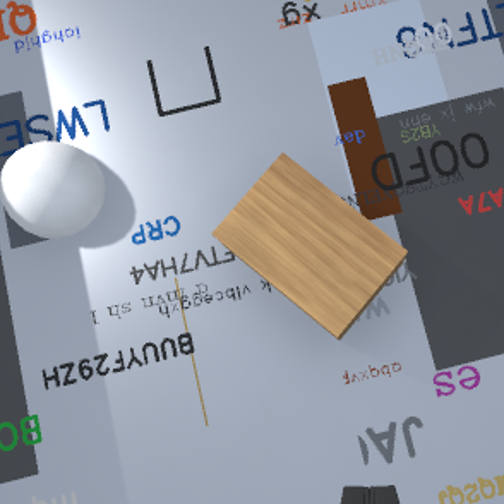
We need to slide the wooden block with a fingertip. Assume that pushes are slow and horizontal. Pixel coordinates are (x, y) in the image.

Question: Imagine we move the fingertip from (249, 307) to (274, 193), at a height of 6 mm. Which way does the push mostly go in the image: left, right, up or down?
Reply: up

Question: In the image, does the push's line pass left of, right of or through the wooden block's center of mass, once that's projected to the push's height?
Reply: Left of it

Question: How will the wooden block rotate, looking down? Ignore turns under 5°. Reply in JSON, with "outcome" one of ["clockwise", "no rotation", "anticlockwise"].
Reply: {"outcome": "clockwise"}
